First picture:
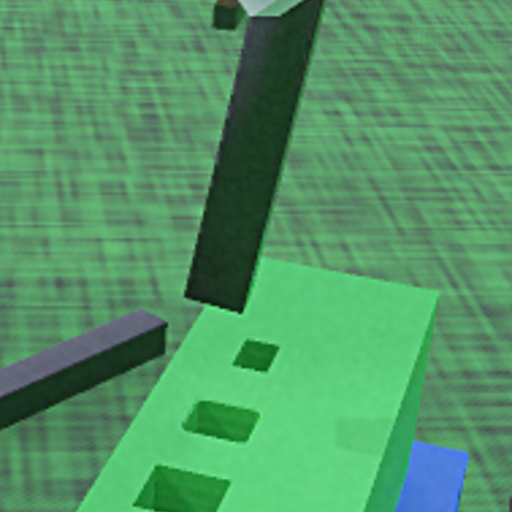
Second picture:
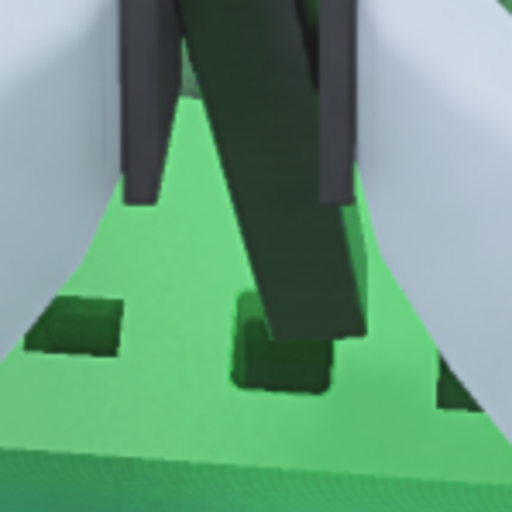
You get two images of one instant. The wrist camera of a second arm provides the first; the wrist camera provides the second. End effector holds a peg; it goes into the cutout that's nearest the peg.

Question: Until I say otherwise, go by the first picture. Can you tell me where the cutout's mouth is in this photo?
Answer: (222,419)
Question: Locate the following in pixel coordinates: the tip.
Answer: (218,294)
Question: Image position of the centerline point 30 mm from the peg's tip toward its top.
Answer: (270,82)
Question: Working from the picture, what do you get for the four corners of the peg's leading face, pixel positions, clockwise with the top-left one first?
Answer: (194,275), (252,292), (242,314), (182,297)
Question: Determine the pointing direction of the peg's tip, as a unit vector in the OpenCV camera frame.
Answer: [-0.21, 0.87, 0.45]
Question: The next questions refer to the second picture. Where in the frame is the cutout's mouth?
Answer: (283,340)
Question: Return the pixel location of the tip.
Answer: (318,293)
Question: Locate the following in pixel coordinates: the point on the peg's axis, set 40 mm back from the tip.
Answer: (264,62)
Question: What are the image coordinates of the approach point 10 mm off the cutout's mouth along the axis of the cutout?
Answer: (282,310)
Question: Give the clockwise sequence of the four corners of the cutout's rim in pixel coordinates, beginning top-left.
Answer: (238,287), (337,294), (330,394), (229,387)
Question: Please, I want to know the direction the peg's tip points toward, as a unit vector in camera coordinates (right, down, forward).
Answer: [0.09, 0.61, 0.79]
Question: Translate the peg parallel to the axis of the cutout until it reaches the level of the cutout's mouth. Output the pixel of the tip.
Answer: (319,359)
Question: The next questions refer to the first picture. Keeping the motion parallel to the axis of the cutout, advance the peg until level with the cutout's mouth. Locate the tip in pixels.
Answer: (205,429)
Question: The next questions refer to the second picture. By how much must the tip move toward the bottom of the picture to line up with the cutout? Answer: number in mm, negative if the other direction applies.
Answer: -1.8
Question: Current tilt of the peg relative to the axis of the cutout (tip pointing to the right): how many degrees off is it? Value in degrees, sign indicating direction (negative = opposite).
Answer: 5
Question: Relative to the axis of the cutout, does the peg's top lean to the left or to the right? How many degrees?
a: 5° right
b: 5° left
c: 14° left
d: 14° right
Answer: b
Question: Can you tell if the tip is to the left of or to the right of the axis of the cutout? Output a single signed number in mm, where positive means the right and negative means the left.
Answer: 3.4
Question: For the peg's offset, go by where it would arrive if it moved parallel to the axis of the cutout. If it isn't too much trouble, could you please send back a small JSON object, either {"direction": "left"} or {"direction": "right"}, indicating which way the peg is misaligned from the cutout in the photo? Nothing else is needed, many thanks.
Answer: {"direction": "right"}
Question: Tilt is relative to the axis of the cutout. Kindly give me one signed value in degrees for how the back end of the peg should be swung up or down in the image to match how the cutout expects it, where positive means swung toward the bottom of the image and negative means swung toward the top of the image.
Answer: +7°
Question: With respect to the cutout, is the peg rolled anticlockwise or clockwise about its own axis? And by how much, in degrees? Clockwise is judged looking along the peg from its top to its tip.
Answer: Anticlockwise, 4°
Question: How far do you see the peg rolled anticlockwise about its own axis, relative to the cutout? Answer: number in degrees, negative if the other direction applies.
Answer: 4
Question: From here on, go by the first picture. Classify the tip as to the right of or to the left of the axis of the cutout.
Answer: Left
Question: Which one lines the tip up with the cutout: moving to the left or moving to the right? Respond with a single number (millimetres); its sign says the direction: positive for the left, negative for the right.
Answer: -2.2
